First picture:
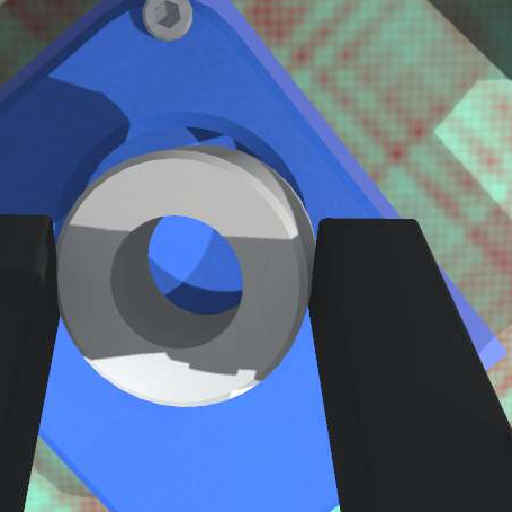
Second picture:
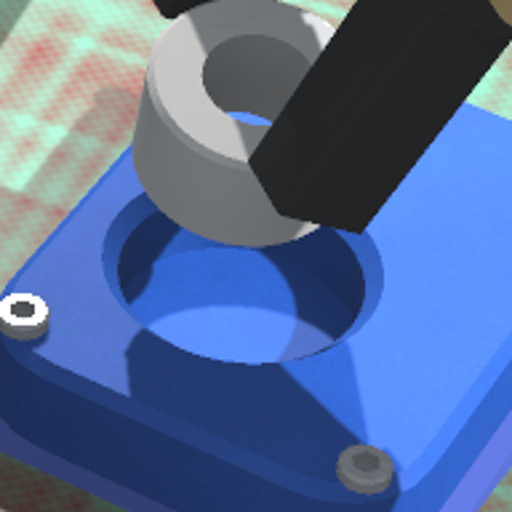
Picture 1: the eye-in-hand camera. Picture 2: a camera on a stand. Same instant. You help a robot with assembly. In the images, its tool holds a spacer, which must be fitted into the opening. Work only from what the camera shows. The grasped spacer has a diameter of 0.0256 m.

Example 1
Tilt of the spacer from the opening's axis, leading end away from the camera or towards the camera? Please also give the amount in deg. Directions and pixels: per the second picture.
Away, 11 deg
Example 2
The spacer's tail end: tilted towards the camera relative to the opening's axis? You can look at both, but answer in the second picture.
Yes
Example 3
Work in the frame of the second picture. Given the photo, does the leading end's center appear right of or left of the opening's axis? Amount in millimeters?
Left, 2 mm
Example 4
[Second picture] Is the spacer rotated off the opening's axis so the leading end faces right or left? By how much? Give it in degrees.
Left, 4 deg
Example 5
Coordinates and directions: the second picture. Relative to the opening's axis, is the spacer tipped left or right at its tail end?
Right
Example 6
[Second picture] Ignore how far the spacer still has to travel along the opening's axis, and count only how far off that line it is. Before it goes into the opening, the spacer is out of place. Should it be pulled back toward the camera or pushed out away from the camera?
Pulled back
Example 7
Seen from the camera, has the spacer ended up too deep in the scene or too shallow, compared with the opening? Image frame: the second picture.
Too deep
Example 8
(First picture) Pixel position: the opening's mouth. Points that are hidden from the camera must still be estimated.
[182, 240]
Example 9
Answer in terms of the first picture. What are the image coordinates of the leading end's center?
[204, 258]
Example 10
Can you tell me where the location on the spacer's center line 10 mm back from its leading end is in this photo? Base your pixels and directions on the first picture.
[185, 274]
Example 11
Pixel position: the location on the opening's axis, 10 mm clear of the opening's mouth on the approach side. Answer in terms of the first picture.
[182, 255]
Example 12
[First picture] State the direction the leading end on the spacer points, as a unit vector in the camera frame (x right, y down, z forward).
[0.17, -0.16, 0.97]
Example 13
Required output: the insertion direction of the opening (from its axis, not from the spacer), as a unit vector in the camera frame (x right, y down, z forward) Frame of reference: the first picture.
[-0.03, -0.19, 0.98]
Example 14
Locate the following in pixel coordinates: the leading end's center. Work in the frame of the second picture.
[240, 157]
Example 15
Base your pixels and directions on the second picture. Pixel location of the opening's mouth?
[242, 264]
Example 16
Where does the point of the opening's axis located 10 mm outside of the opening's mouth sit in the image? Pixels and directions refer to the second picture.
[250, 201]
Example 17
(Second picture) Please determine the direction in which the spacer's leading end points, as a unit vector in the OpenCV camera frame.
[-0.08, 0.65, 0.76]
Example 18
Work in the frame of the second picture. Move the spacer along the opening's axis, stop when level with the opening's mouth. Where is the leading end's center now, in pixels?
[229, 251]
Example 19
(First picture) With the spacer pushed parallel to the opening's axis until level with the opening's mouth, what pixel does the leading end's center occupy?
[202, 236]
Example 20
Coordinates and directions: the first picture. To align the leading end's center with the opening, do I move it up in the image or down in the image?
Down
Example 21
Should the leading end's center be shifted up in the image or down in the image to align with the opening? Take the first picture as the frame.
Down
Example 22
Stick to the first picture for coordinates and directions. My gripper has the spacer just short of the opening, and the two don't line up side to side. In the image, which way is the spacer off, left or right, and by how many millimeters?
Right, 3 mm
